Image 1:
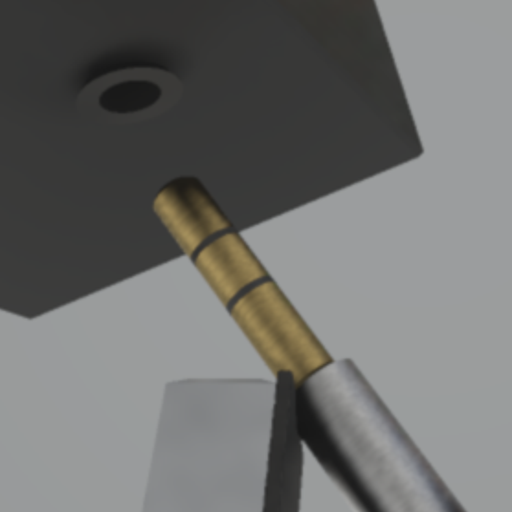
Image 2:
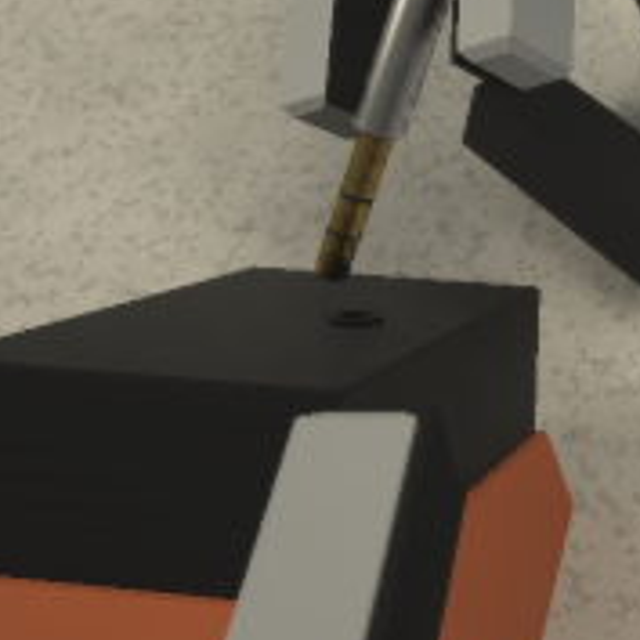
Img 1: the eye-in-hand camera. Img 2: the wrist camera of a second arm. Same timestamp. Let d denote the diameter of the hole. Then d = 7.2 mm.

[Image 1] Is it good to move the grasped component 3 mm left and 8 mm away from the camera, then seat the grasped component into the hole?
Not yet. That move goes the wrong way. Tilt the grasped component's rear end 21 degrees left and 3 degrees away from the camera, pivoting on its leading end. Move the grasped component 3 mm left and 8 mm toward the camera. Then push it straight in.
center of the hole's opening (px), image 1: [130, 96]
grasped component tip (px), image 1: [172, 189]
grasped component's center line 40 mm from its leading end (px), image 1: [371, 459]
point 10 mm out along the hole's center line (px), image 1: [146, 172]
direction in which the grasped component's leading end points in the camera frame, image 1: [-0.60, -0.72, 0.35]
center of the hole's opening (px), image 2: [355, 314]
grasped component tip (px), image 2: [329, 276]
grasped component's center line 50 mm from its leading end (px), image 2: [412, 27]
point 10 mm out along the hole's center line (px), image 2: [356, 263]
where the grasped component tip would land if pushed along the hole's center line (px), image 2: [328, 322]
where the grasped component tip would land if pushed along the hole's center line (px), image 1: [159, 127]
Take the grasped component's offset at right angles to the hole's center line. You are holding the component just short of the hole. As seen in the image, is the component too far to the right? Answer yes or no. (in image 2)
No
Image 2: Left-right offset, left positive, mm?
5 mm
